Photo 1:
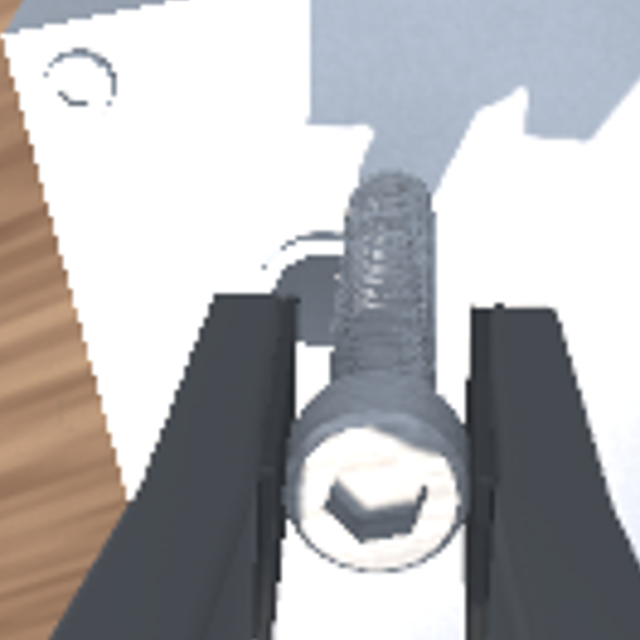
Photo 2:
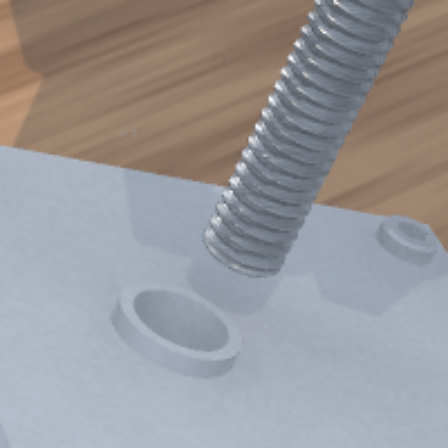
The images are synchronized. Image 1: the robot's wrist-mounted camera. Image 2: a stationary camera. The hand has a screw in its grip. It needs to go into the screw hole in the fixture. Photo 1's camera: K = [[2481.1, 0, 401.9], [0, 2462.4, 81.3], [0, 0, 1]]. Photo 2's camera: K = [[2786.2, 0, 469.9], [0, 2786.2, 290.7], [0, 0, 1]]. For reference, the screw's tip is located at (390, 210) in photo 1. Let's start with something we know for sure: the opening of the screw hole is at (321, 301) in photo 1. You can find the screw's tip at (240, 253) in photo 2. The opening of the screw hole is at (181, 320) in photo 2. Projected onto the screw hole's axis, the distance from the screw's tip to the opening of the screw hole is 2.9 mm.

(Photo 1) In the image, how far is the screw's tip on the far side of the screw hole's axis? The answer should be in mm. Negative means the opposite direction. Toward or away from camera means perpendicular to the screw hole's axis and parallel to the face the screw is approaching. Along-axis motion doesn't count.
-10
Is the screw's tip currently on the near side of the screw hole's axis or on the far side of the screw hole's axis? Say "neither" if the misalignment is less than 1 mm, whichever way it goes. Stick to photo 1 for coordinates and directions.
near side
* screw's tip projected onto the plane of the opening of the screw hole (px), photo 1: (391, 198)
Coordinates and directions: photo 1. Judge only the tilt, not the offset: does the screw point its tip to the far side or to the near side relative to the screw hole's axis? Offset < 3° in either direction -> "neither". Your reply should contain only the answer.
neither
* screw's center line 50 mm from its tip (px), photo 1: (376, 496)
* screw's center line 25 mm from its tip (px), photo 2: (353, 24)
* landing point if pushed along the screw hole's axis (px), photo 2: (228, 279)
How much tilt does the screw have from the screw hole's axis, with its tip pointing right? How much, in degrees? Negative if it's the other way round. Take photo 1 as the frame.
0
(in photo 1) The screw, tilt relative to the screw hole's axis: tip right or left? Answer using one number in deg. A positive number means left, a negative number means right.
0
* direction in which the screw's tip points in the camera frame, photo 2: [-0.43, 0.79, 0.44]
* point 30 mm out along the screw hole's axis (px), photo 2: (319, 31)
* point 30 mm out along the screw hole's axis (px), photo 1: (305, 454)
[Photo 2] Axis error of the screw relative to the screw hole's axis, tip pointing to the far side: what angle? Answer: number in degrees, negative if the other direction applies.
1
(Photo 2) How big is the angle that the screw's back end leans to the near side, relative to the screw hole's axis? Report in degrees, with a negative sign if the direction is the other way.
1
